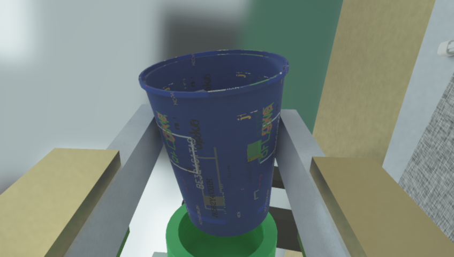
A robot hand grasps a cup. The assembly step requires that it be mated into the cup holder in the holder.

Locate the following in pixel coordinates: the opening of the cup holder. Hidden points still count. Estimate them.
(221, 226)

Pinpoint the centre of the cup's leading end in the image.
(228, 204)

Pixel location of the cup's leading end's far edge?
(228, 179)

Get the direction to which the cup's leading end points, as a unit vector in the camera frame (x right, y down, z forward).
[0.08, 0.88, 0.46]

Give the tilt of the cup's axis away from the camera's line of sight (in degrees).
48

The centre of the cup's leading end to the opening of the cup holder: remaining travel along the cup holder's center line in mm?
12.4 mm

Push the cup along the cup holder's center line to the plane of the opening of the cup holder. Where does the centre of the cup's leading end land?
(228, 221)

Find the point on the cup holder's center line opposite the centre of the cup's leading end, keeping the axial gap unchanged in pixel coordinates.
(221, 209)

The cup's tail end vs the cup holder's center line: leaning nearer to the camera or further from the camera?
nearer

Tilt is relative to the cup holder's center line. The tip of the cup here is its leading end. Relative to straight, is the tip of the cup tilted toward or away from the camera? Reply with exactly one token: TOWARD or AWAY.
AWAY

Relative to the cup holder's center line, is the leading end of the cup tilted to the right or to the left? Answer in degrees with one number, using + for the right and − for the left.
+5

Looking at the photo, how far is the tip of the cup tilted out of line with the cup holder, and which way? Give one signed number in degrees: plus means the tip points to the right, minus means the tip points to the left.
5°

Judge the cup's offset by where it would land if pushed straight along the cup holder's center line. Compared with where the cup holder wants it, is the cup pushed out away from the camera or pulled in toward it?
Pushed out

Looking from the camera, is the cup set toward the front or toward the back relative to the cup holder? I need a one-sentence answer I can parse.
It is set toward the back.

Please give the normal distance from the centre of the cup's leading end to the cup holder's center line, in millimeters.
5.8
